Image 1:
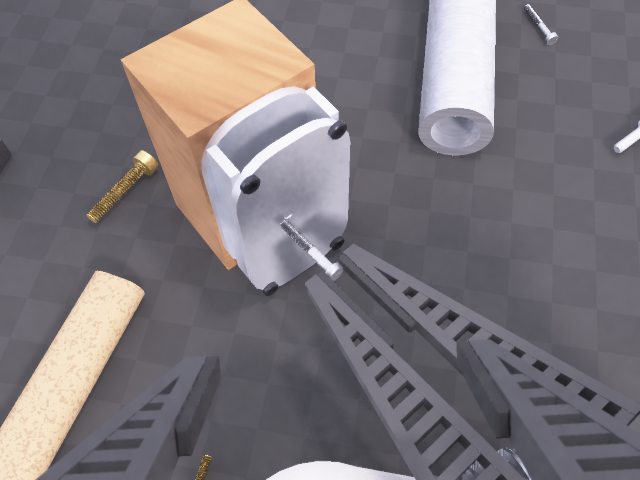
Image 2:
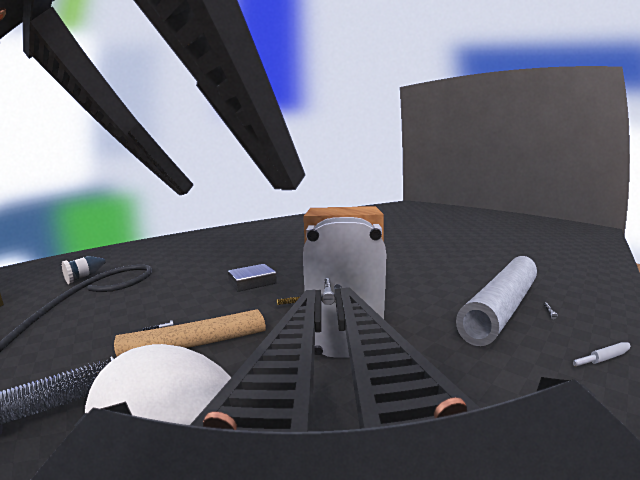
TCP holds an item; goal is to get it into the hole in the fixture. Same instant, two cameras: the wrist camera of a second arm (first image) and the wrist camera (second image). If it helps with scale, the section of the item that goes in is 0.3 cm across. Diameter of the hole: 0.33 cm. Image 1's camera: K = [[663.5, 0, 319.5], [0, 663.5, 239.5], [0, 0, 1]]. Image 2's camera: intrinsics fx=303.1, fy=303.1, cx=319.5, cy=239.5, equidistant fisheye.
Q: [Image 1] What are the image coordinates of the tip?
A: [283, 223]

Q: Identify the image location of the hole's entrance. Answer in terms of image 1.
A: [288, 214]

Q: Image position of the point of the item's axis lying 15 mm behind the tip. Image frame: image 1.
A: [316, 255]

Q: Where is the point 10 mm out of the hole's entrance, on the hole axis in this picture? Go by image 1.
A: [308, 236]

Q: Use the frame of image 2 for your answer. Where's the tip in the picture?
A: [327, 280]

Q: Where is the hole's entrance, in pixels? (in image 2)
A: [337, 287]

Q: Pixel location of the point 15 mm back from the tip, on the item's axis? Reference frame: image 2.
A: [328, 291]

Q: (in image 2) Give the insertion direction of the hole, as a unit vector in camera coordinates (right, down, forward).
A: [0.06, -0.23, 0.97]

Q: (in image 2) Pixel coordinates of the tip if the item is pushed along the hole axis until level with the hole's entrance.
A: [327, 277]

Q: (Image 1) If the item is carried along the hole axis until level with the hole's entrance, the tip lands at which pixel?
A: [274, 213]

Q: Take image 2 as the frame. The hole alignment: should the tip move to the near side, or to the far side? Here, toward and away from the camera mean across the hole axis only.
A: far side

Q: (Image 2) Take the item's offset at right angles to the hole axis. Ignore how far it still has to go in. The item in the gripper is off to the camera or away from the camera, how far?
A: To the camera, 5 mm.

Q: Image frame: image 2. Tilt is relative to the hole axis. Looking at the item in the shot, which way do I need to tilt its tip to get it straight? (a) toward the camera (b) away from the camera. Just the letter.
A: a

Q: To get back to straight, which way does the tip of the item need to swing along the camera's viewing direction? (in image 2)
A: Toward the camera

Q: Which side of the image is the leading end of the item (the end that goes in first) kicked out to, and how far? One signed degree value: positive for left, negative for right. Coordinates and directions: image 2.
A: 3.4°

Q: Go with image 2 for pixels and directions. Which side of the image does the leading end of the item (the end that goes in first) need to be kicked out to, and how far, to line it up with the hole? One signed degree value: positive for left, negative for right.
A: -3.4°

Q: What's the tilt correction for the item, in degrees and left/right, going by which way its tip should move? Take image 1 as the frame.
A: 3.9° right

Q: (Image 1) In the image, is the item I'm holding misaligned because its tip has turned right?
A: No
